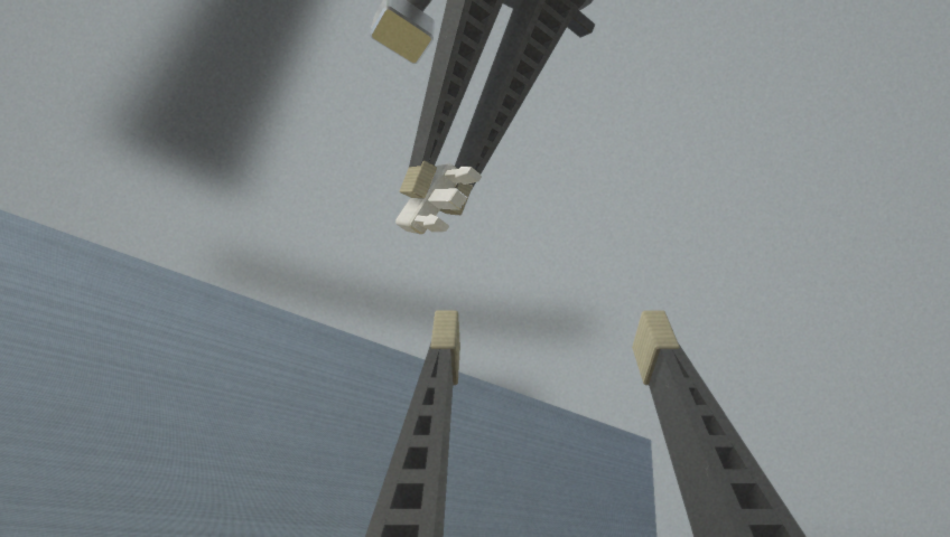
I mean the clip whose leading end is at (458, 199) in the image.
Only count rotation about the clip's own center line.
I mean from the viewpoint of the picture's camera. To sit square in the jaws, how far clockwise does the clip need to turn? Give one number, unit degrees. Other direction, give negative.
-12.2
